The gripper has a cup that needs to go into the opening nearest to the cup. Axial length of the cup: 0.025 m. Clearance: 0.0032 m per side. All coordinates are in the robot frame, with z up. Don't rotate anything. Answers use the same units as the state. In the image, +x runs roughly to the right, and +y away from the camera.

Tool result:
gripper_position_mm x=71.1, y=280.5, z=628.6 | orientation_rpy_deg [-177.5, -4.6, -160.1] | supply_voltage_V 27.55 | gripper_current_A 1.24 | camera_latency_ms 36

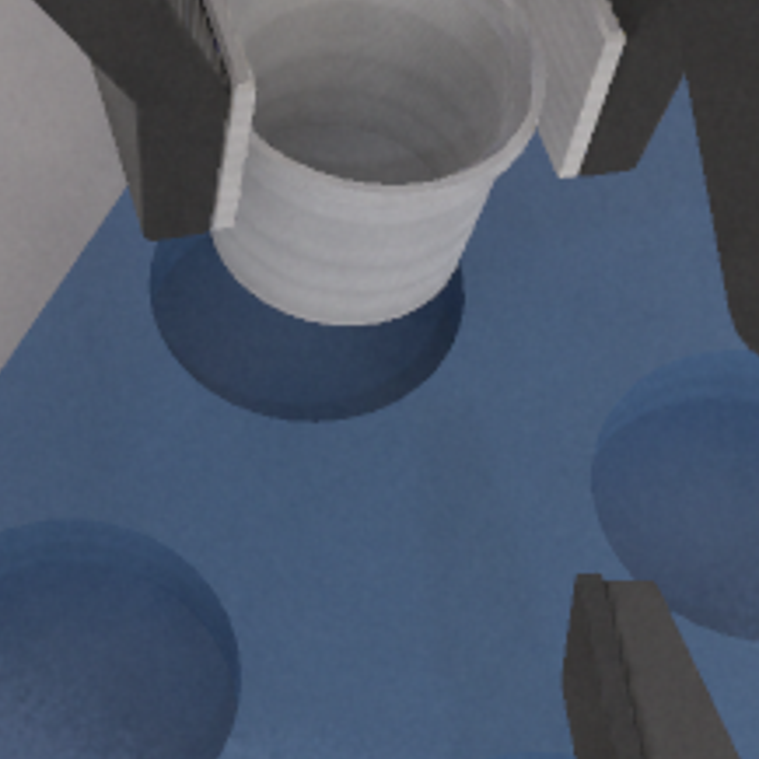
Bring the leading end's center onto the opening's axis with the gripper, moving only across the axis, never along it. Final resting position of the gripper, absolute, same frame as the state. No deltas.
x=68.8, y=276.1, z=628.6
